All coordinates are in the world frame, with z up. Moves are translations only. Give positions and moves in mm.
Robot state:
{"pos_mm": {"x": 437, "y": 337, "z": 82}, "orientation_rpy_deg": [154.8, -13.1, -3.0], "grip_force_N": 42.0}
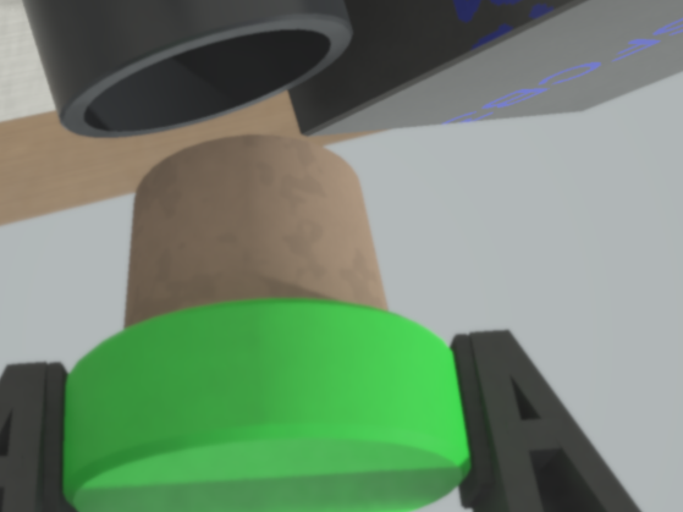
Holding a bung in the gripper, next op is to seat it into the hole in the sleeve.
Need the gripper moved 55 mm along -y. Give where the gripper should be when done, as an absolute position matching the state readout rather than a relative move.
{"x": 437, "y": 282, "z": 82}
